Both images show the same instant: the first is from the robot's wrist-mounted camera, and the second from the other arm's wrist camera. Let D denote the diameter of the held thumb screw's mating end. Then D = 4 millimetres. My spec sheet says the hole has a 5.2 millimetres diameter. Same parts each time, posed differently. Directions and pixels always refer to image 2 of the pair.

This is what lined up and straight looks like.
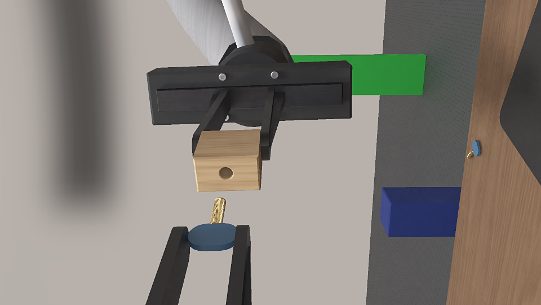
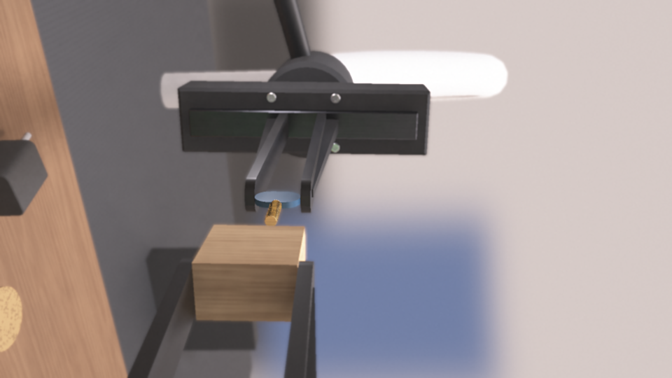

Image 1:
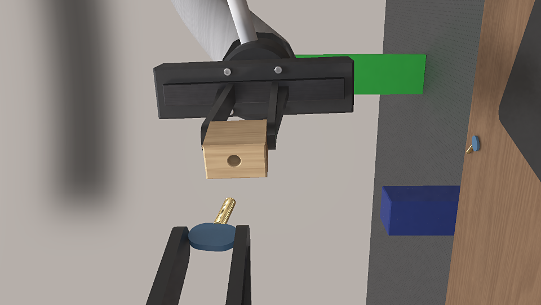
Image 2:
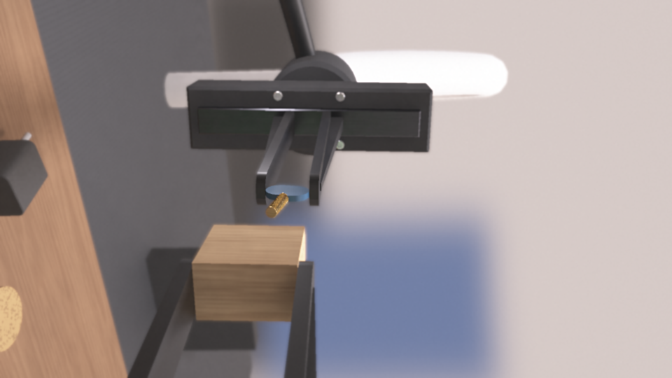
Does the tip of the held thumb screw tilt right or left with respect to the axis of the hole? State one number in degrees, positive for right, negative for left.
-10
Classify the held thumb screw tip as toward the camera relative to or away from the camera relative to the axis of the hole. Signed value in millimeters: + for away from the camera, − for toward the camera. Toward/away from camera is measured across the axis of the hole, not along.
0.9
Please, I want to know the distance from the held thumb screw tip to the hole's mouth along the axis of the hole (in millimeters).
28.1 mm
